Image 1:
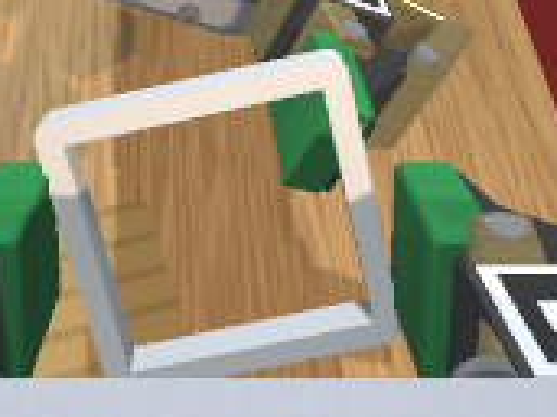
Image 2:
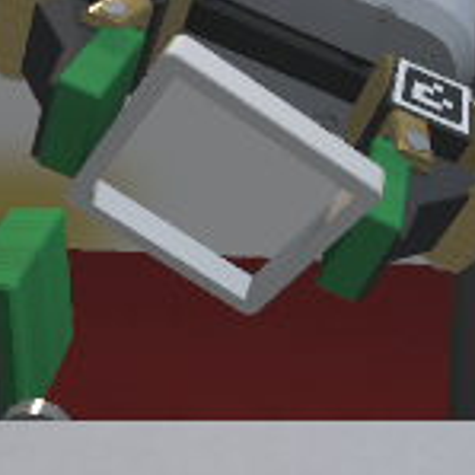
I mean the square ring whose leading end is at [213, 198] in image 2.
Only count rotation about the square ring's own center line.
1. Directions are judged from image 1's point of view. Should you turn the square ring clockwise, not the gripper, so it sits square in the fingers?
Yes
